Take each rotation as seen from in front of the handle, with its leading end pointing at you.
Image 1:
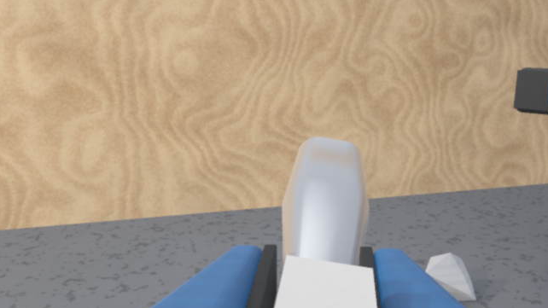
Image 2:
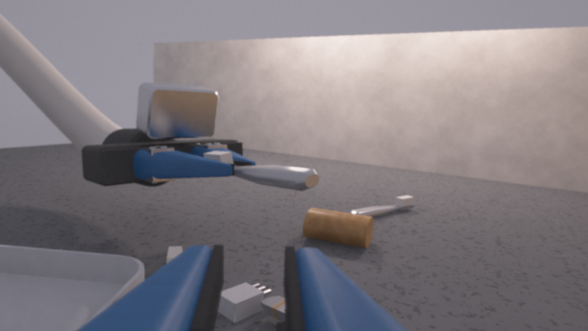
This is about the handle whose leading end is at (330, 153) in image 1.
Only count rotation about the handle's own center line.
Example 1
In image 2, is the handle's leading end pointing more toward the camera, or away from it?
Toward
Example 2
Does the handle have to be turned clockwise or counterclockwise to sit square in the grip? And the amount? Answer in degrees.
Clockwise, 8.1 deg
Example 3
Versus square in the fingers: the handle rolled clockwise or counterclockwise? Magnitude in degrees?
Counterclockwise, 8.1 deg
